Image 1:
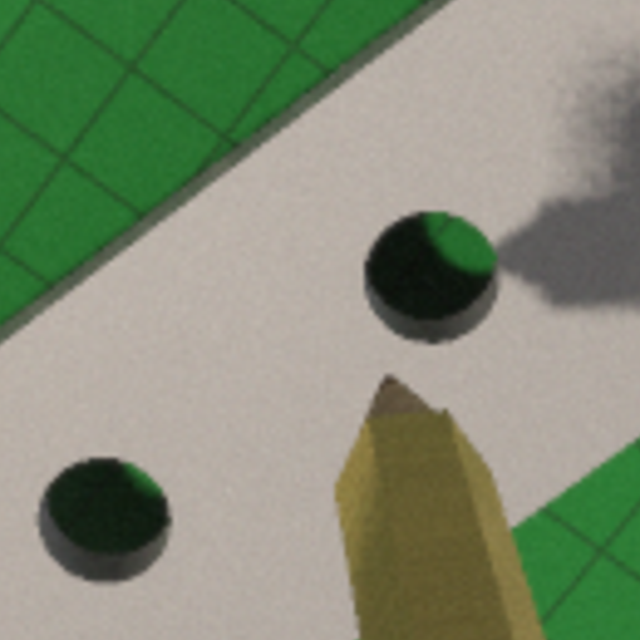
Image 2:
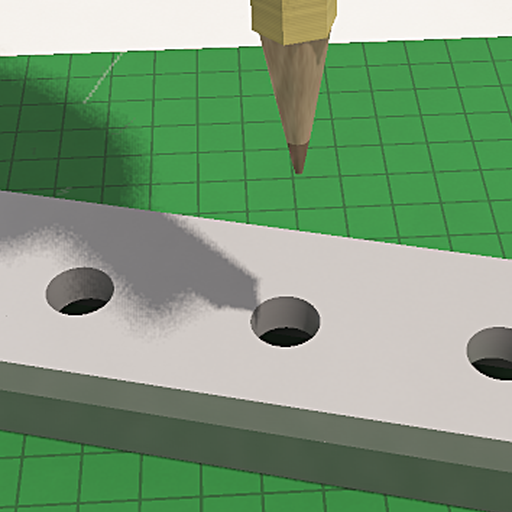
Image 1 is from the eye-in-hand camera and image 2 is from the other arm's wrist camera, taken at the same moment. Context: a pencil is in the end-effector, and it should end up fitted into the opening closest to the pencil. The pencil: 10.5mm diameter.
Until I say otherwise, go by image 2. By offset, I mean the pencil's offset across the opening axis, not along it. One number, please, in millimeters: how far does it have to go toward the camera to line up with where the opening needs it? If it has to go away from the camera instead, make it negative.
-3.3 mm
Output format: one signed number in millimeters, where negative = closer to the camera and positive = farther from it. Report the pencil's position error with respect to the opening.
-3.3
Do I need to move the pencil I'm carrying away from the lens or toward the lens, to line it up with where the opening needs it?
I need to move it away from the lens.
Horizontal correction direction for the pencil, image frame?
left
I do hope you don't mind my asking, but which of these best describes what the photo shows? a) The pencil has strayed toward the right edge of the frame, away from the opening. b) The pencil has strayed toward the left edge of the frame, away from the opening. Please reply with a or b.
a
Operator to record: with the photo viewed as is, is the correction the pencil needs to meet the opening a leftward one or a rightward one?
Leftward
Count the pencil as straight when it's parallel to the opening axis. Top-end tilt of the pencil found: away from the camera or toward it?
The top end is tilted 3.4° away from the camera.
